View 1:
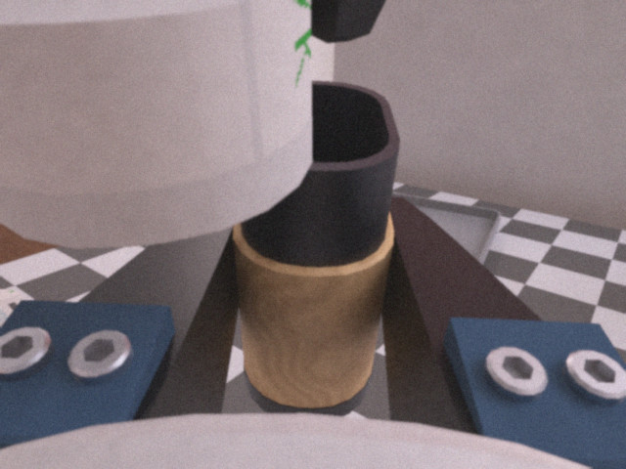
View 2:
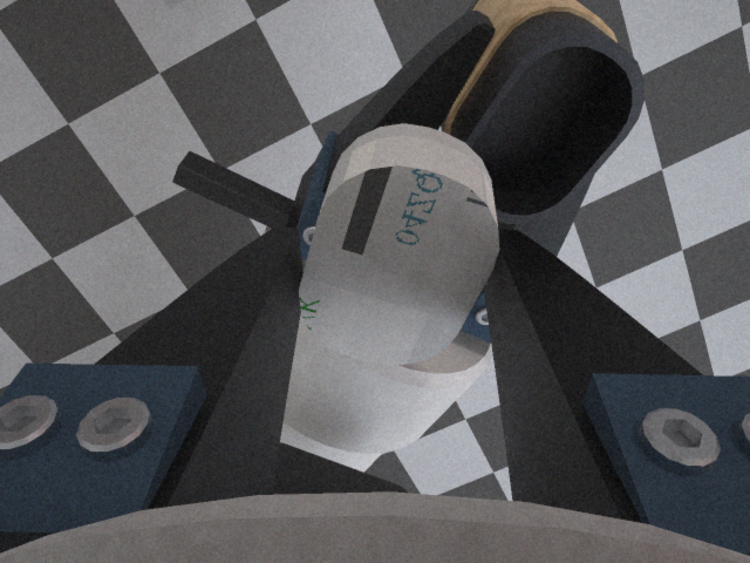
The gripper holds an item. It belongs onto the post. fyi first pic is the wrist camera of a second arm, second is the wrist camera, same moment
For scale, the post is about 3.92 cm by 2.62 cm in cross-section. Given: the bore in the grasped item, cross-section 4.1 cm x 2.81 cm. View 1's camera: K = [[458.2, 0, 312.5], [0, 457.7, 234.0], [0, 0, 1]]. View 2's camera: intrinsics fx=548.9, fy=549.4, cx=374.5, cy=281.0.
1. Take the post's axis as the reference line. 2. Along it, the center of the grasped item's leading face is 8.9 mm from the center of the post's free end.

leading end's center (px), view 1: (165, 124)
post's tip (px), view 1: (318, 116)
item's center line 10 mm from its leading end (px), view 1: (144, 31)
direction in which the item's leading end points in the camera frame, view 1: [0.01, 0.78, 0.63]
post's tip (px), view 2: (545, 138)
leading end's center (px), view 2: (398, 228)
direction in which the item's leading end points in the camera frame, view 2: [0.10, -0.62, 0.78]
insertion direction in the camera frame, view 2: [0.04, -0.60, 0.80]
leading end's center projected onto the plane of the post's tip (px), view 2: (398, 206)
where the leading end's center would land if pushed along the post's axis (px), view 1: (176, 192)

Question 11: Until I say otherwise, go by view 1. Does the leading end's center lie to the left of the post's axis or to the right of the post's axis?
left

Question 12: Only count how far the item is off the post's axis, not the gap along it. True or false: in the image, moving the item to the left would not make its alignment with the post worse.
False

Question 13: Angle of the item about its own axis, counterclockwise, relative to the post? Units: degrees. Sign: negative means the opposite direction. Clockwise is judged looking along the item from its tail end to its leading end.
12

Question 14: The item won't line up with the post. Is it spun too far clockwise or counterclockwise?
It's spun 12° too far counterclockwise.

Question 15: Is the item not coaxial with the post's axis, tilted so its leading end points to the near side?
no

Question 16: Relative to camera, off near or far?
Near

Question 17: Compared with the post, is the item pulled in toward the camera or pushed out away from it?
Pulled in

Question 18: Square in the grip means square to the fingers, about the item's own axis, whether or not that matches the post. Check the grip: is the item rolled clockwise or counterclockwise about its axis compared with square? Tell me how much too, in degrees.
clockwise, 17 deg

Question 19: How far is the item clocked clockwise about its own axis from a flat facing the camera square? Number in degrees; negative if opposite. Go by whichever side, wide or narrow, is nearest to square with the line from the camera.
9
